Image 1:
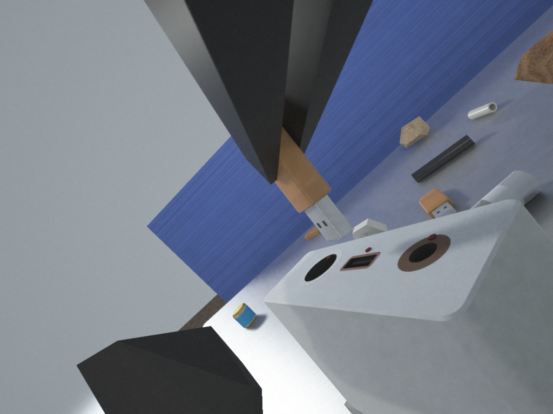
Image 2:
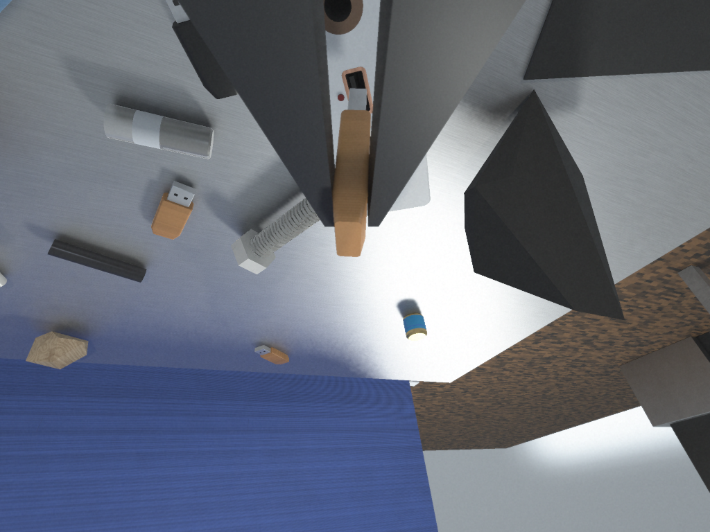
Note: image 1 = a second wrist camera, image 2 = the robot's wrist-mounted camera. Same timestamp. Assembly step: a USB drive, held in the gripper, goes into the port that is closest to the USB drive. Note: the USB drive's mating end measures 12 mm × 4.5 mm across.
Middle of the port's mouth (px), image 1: [359, 261]
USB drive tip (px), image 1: [340, 235]
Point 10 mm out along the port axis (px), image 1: [337, 235]
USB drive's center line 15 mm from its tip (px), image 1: [307, 194]
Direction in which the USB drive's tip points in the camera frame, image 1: [0.61, 0.79, -0.05]
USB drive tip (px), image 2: [357, 108]
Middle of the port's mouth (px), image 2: [358, 93]
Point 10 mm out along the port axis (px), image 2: [358, 112]
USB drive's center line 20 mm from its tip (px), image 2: [354, 159]
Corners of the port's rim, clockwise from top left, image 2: [344, 74], [361, 70], [370, 110], [355, 114]
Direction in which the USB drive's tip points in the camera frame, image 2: [0.05, -0.85, 0.52]
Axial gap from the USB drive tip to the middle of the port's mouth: 9.7 mm
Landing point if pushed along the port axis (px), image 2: [357, 89]
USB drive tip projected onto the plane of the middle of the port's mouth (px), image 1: [361, 261]
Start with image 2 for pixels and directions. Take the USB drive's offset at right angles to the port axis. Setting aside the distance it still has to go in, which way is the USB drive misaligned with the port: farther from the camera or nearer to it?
Nearer
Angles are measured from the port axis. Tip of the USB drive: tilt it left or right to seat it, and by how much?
Left by 3°
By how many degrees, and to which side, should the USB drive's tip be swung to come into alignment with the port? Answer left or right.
3 degrees, left
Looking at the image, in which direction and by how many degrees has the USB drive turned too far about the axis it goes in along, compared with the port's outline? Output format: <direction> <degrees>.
clockwise 14
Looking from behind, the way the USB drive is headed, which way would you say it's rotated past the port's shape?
Clockwise.
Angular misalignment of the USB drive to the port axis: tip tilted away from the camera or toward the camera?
Toward
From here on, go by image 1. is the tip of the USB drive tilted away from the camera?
no
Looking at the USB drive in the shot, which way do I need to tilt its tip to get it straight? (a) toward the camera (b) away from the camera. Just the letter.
b
